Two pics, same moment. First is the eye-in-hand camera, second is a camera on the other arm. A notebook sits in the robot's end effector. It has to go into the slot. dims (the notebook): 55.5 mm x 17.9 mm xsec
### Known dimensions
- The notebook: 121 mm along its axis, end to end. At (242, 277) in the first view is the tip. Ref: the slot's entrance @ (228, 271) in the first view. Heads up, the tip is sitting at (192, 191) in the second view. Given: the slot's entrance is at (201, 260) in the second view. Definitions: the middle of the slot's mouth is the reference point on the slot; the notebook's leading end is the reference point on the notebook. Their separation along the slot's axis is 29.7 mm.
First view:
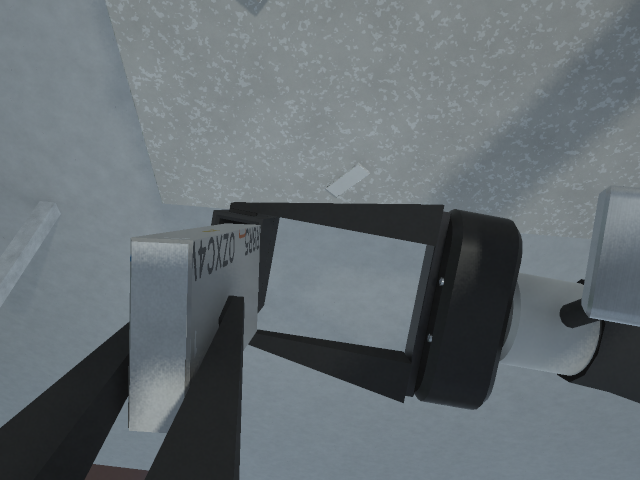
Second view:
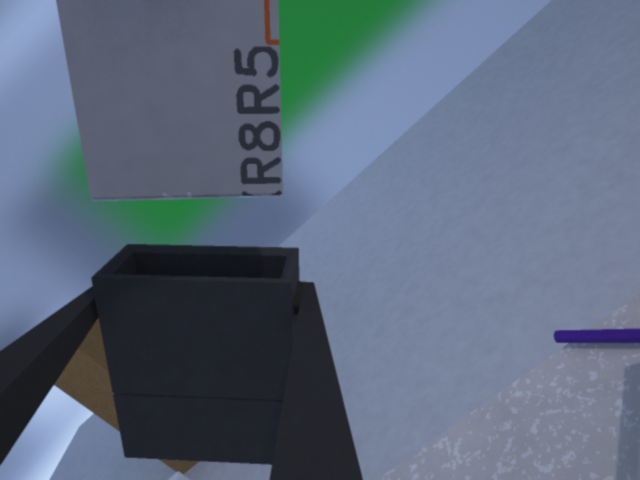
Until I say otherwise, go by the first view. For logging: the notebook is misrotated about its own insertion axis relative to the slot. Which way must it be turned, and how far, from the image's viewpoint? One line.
clockwise 8 degrees
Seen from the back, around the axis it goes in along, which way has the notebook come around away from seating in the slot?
Counterclockwise
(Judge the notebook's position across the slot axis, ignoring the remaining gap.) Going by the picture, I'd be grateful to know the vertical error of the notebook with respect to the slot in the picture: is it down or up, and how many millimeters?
Up, 0.9 mm
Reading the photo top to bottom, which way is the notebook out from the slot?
Toward the top
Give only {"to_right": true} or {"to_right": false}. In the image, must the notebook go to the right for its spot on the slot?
{"to_right": false}
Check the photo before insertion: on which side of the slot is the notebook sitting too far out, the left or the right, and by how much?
The right, 13.9 mm
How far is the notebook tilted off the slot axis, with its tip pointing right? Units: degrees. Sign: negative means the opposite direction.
0
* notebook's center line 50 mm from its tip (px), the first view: (219, 293)
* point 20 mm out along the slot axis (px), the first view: (220, 276)
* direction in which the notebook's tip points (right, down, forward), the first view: [0.06, -0.08, 1.00]
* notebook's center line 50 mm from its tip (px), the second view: (176, 14)
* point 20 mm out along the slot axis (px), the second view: (196, 207)
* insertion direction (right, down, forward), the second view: [0.00, 0.93, 0.38]
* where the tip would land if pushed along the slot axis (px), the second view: (201, 277)
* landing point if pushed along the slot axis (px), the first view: (252, 269)
